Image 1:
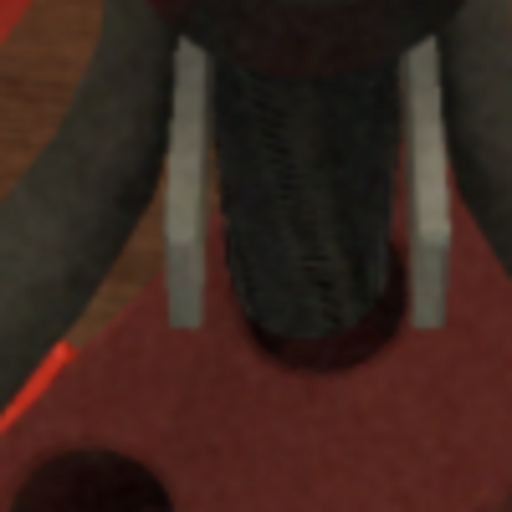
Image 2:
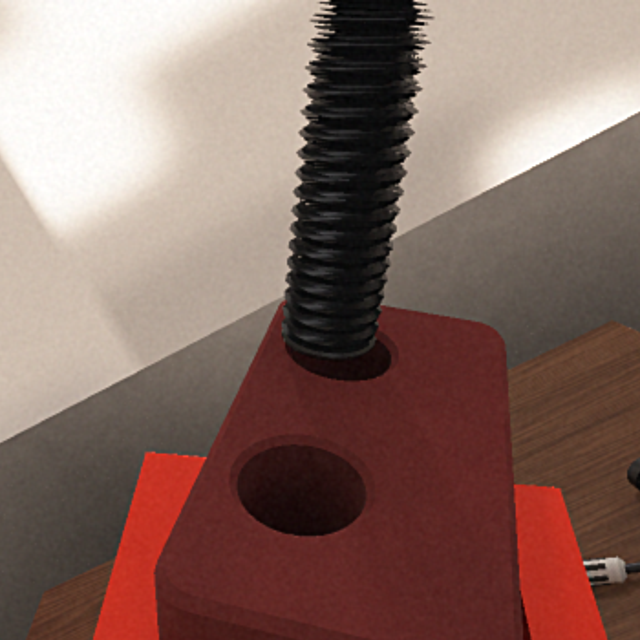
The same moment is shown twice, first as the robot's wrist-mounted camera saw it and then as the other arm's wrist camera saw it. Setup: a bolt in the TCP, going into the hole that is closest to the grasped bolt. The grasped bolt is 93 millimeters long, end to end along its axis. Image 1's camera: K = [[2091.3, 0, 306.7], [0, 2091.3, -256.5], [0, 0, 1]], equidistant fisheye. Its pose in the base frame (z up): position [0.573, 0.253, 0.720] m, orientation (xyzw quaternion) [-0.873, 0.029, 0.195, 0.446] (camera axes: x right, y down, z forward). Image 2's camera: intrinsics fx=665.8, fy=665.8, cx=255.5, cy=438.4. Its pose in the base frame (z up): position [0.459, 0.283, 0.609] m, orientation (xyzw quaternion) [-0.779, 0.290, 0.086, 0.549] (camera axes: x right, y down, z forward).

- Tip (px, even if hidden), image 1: [307, 266]
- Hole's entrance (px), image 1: [323, 288]
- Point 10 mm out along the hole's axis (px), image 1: [319, 265]
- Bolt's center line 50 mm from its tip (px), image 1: [306, 75]
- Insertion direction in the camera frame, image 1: [0.05, 0.46, 0.89]
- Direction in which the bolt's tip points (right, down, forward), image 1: [0.00, 0.52, 0.85]
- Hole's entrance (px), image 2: [342, 347]
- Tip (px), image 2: [327, 339]
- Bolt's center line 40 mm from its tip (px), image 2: [365, 65]
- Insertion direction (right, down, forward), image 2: [-0.05, 0.76, 0.65]
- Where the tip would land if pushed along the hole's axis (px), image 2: [327, 343]
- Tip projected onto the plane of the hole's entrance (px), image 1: [307, 268]

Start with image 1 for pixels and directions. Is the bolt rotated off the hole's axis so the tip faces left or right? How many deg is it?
Left, 3 degrees

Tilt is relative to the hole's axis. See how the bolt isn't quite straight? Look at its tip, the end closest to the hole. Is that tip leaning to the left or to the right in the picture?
Left

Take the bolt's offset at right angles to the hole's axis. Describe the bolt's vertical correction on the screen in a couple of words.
Move it down

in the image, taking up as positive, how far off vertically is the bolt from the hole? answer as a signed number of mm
+2.1 mm

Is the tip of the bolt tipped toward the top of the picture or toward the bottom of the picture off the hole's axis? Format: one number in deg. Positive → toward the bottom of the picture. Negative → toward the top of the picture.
4
